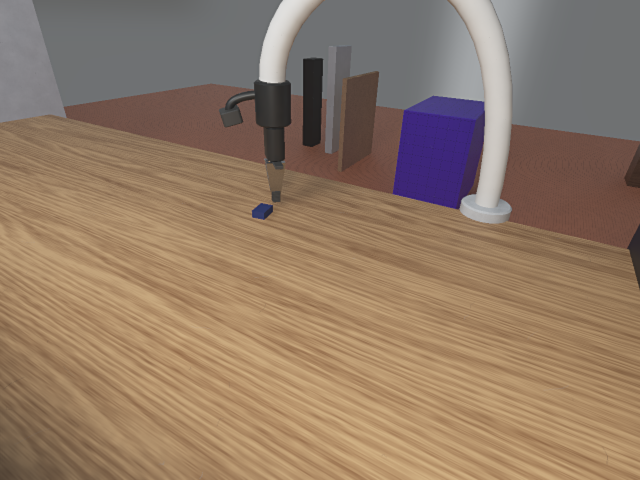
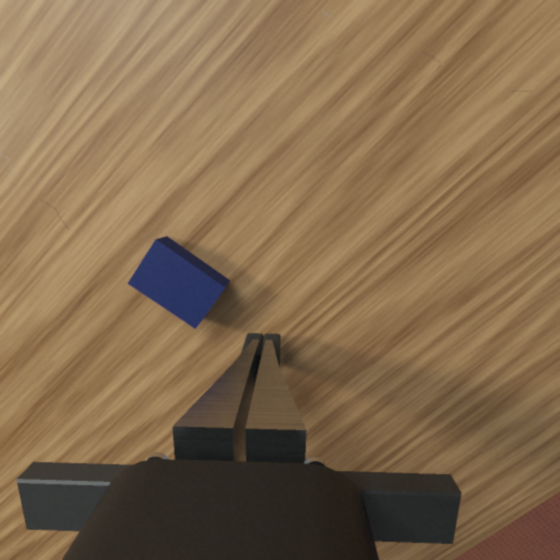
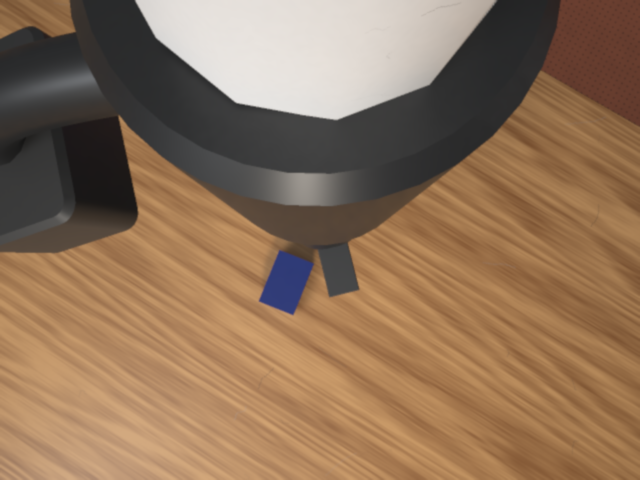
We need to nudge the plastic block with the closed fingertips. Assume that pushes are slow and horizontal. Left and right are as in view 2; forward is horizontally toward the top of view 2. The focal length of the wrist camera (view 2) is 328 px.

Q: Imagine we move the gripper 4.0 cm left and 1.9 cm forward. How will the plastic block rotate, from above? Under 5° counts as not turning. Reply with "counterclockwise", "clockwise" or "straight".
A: clockwise
